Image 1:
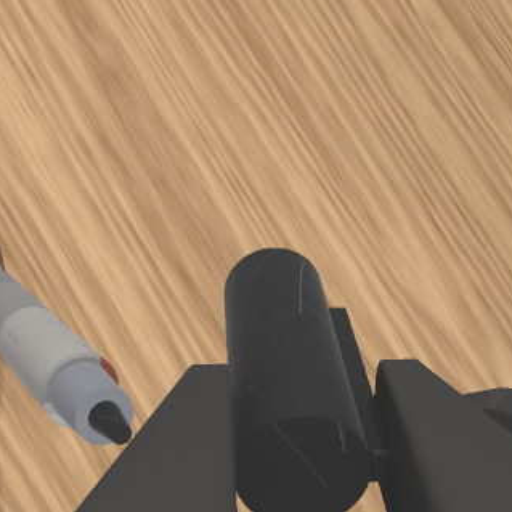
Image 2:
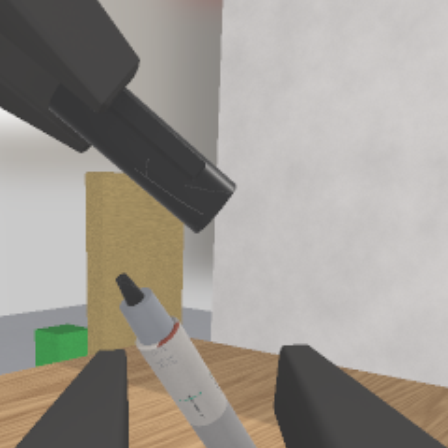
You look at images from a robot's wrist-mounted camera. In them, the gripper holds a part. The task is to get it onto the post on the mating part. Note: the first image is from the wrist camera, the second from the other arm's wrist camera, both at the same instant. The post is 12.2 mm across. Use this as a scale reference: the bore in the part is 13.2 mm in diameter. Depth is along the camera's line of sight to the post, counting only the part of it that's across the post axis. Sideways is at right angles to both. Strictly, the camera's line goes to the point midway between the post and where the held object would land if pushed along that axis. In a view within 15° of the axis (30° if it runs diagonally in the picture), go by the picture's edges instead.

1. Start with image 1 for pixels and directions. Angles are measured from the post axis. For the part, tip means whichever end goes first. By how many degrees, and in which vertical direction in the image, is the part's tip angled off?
25° up
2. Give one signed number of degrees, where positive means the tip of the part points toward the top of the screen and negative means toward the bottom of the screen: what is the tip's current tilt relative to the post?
25
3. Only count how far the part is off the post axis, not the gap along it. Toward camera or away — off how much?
2.8 mm away from the camera.
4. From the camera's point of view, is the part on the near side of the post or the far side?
The far side.
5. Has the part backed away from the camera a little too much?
Yes
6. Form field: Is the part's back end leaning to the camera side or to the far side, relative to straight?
The back end leans 12° to the camera side.
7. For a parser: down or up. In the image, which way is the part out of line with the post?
up
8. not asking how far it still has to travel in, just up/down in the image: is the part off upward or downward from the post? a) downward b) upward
b
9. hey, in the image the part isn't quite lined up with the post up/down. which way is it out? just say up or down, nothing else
up
